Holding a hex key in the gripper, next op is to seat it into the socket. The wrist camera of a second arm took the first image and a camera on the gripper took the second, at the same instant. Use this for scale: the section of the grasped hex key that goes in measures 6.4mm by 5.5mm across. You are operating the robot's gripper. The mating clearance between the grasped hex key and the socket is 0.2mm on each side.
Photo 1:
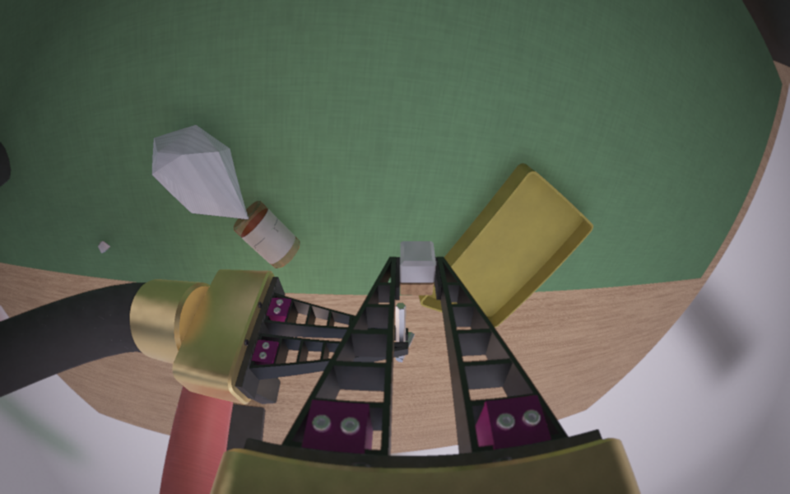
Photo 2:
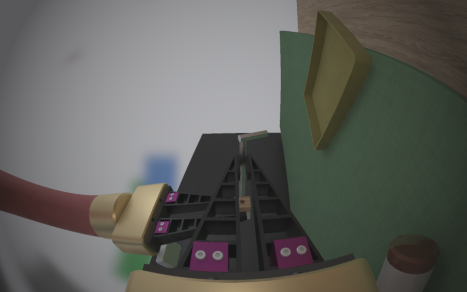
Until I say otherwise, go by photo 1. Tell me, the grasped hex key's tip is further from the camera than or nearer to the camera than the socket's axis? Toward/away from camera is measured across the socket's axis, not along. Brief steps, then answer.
Photo 1: tip at [400, 305], socket at [415, 283]
Photo 2: tip at [242, 195], socket at [242, 201]
Let g be the gap along the axis, d the offset away from photo 1's camera, and s the offset to the right in photo 1
s ≈ -8.3 mm
In photo 1 it looks 14.1 mm out along the axis: 0.67 g - 0.74 d - 0.03 s = 14.1
In photo 2 it looks -0.7 mm across the axis (right is positive): 1.0 d - 0.1 s = -0.7
Solving: g = 19.0 mm, d = -1.5 mm
Answer: nearer
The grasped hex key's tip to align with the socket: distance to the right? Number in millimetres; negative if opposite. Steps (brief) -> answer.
Tip at [400, 305], socket at [415, 283]
Gap along the axis ≈ 19.0 mm
Pushed straight in, it lands at [400, 284]
Its miss has a component of 15.0 px to the left
Scale that way ≈ 1.81 px/mm
Offset = 15.0 / 1.81 = 8.3 mm
Answer: 8.3
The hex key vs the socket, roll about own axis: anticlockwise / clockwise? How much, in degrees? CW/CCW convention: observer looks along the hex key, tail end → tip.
Hard to tell from this view: somewhere between 6 degrees anticlockwise and 34 degrees anticlockwise. I'd look again from closer, or from another side.
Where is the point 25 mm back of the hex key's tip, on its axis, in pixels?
[400, 328]
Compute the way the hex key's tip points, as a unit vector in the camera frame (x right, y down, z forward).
[-0.01, -0.75, -0.66]
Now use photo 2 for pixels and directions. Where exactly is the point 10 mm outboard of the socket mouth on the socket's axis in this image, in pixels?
[242, 195]
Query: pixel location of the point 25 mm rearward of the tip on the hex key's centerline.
[242, 176]
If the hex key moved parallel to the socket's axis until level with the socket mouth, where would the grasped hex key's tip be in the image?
[241, 207]
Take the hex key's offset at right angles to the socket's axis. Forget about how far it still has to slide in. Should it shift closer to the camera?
No
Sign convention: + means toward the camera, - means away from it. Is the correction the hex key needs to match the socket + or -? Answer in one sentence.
The correction is -.
